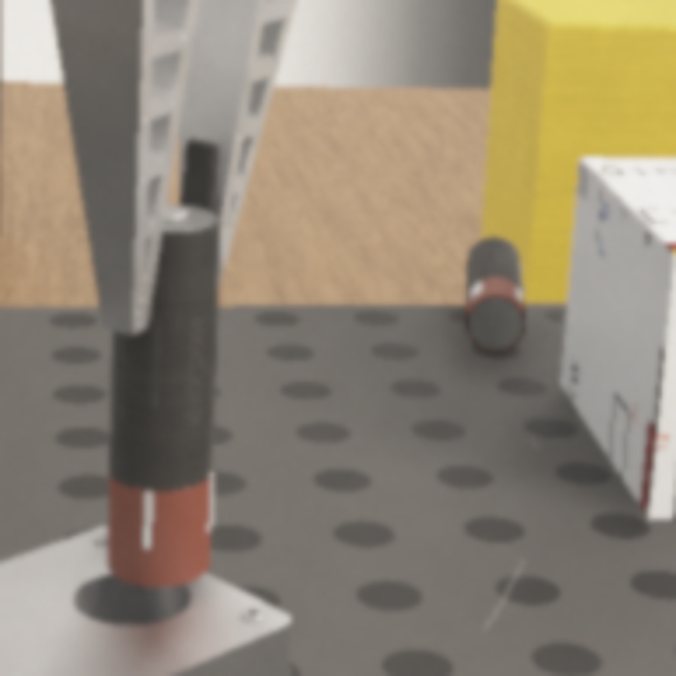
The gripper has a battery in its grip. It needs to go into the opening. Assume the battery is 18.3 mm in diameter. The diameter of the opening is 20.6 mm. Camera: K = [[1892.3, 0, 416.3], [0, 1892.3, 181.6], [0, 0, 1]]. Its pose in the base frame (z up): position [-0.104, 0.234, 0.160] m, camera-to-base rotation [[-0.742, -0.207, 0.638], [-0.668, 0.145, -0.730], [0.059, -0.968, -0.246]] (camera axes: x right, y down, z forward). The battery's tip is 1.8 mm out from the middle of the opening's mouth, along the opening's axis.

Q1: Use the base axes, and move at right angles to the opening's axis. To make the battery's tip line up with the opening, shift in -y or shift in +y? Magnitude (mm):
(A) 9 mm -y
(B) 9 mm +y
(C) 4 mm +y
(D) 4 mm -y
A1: B
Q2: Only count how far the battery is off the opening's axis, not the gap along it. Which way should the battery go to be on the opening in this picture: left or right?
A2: left
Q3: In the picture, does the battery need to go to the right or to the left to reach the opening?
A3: It needs to go to the left.
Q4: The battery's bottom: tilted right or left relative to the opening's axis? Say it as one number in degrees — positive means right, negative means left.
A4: 0
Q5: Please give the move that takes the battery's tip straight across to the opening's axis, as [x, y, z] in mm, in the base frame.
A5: [-3.8, 9.1, 0.0]
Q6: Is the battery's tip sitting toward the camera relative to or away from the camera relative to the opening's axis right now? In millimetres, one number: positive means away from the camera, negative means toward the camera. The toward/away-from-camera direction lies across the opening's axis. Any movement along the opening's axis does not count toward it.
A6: 9
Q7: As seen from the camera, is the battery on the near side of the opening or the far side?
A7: far
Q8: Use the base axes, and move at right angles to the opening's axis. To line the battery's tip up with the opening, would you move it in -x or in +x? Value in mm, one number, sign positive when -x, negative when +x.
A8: 4
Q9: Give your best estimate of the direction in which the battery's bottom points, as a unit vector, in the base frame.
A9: [0.00, 0.00, -1.00]
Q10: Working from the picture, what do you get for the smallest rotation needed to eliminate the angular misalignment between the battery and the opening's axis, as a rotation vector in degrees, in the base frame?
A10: [0, 0, 0]
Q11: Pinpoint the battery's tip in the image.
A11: (158, 565)
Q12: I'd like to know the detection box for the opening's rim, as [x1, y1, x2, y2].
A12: [72, 571, 191, 625]
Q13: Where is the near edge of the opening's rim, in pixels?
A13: (131, 625)
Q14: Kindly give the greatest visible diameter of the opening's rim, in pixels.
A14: 119 px
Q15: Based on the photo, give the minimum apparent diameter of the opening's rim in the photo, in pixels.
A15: 54 px
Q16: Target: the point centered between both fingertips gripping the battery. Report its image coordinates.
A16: (163, 305)
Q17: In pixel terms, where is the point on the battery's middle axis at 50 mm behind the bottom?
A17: (165, 300)
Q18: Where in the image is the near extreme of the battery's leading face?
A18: (158, 589)
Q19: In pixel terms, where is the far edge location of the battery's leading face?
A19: (158, 543)
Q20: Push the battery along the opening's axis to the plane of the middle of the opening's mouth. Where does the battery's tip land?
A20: (158, 575)
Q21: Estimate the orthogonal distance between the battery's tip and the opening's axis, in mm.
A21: 10 mm
